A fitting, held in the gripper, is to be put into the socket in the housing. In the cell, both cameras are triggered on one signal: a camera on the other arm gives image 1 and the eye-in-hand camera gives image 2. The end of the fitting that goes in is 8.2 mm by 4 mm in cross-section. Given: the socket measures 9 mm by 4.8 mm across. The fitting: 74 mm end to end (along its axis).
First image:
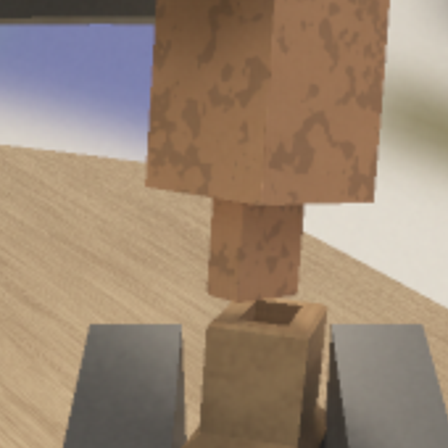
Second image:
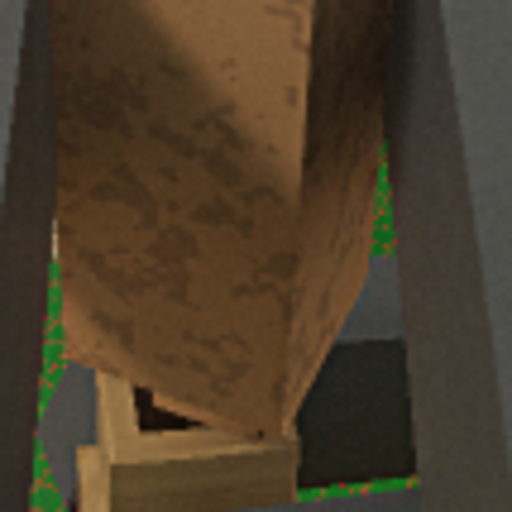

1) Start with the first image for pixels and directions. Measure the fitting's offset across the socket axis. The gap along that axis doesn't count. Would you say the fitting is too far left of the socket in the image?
Yes
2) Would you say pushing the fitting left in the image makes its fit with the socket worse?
Yes
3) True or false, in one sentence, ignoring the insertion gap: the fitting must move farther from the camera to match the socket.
True, it must move farther from the camera.
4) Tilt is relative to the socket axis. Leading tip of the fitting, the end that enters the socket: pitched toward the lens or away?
Toward the lens
